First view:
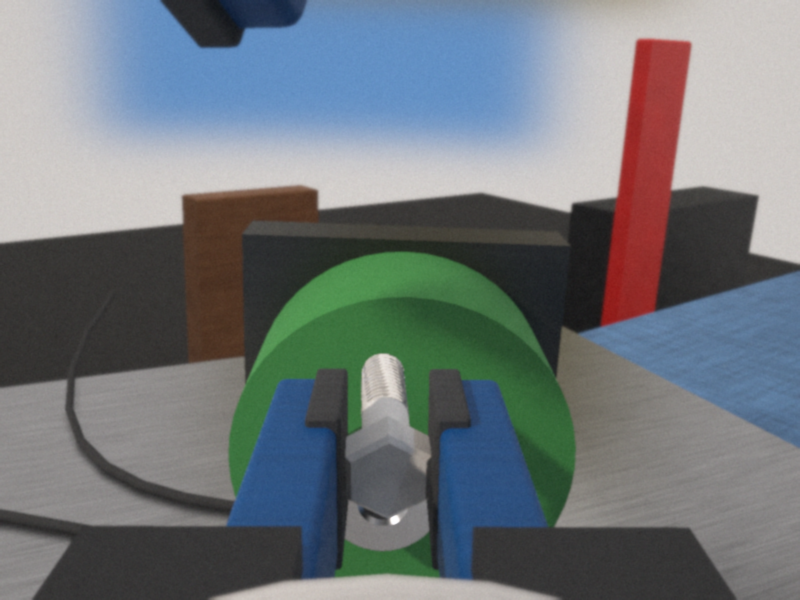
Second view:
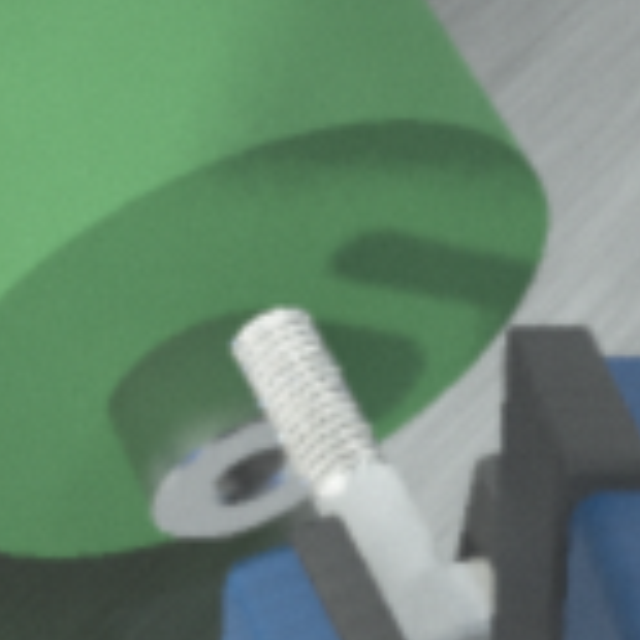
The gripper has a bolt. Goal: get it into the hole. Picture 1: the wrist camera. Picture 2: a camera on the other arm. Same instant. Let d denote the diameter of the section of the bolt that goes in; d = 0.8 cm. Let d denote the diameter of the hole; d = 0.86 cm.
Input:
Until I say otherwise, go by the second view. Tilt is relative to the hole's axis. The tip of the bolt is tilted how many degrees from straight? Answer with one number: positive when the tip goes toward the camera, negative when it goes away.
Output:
+4°
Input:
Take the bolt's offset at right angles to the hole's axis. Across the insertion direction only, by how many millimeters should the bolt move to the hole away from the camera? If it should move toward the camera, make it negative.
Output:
+27.2 mm
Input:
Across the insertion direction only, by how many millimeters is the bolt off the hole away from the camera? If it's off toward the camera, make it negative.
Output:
-27.2 mm
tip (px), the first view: (382, 372)
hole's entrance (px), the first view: (383, 503)
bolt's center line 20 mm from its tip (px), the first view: (385, 425)
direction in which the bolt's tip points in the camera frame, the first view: [-0.04, -0.36, 0.93]
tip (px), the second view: (269, 331)
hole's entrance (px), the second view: (255, 476)
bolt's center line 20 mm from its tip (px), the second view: (367, 510)
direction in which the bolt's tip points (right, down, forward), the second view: [-0.42, -0.76, 0.50]
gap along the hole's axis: 0.4 mm
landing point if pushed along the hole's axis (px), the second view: (267, 328)
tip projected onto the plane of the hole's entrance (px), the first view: (382, 371)
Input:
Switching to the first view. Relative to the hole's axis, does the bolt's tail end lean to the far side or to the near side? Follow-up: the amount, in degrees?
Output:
3 degrees to the far side
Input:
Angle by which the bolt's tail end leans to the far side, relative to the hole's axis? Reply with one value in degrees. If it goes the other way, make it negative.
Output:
3
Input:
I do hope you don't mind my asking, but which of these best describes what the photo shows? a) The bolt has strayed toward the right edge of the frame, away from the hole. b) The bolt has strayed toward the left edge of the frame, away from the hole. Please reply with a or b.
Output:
b
